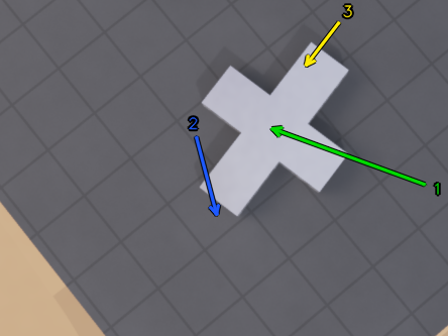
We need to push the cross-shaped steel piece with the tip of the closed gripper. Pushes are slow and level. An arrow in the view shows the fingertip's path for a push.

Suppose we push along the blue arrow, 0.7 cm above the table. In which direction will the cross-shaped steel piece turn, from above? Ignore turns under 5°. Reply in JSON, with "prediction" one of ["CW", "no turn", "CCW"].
{"prediction": "CCW"}
